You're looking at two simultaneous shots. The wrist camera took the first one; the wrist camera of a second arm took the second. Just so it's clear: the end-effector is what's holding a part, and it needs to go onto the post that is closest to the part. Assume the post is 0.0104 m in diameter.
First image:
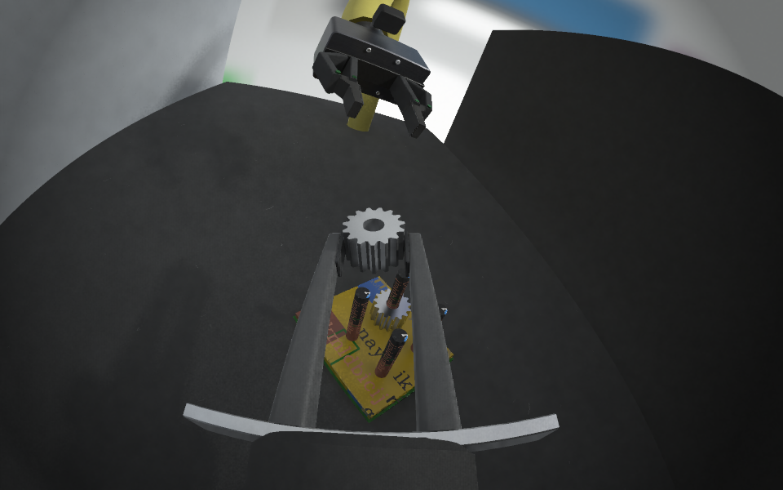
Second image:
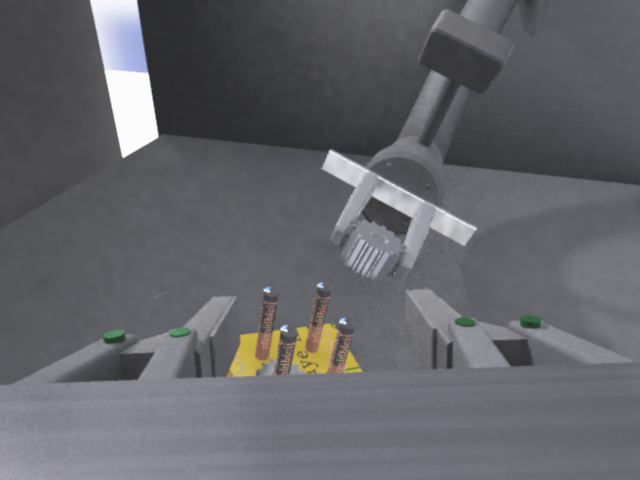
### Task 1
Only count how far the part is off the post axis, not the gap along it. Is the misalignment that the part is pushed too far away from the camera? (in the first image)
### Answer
No
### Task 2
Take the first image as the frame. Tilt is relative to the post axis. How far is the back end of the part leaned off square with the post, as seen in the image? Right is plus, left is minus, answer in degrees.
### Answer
-13°
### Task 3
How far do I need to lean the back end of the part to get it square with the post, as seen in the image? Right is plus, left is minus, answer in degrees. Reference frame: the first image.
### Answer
13°
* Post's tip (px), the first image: [362, 292]
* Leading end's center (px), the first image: [374, 252]
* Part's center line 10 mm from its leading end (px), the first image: [374, 238]
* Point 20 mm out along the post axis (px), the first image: [368, 273]
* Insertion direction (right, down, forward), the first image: [-0.23, 0.74, 0.63]
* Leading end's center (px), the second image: [364, 262]
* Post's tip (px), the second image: [347, 323]
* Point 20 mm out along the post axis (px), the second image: [354, 298]
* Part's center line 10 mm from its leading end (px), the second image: [371, 249]
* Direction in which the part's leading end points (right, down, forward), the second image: [-0.38, 0.78, 0.50]
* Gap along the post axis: 43.1 mm
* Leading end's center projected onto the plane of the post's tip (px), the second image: [349, 318]
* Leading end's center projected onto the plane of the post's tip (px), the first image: [362, 299]
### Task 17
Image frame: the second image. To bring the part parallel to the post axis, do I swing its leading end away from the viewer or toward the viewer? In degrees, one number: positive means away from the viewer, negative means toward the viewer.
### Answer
-1
